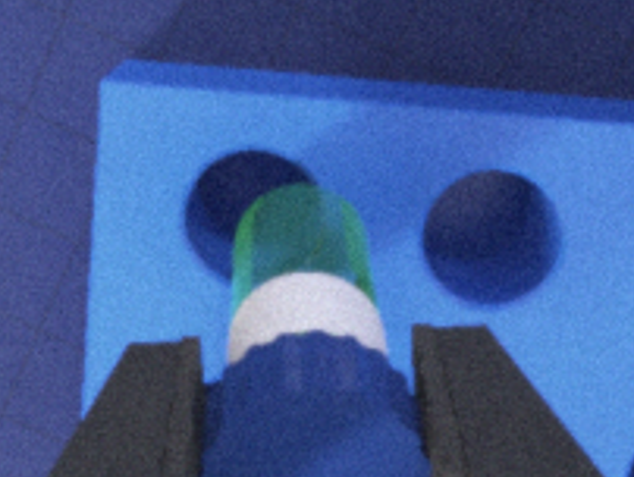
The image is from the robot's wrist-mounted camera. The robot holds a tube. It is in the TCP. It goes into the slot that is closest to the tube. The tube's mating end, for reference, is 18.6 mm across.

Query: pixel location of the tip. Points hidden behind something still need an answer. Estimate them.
[300, 244]
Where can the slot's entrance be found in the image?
[253, 218]
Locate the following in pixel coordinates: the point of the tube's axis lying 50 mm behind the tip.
[310, 407]
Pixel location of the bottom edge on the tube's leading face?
[299, 298]
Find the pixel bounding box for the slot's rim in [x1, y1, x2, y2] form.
[184, 150, 321, 285]
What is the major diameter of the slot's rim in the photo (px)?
137 px
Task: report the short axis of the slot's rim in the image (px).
134 px
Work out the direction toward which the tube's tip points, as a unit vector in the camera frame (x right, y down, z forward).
[0.05, -0.39, 0.92]
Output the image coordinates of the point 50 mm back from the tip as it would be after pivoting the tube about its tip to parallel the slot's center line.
[302, 343]
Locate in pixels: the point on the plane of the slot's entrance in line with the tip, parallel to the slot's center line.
[300, 237]
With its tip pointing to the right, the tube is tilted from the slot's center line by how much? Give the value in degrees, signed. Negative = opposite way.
-1.2
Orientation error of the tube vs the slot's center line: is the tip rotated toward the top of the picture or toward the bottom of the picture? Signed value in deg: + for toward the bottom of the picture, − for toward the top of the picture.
-8.6
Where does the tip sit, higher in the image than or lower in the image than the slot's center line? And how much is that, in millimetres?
Lower, 2.6 mm
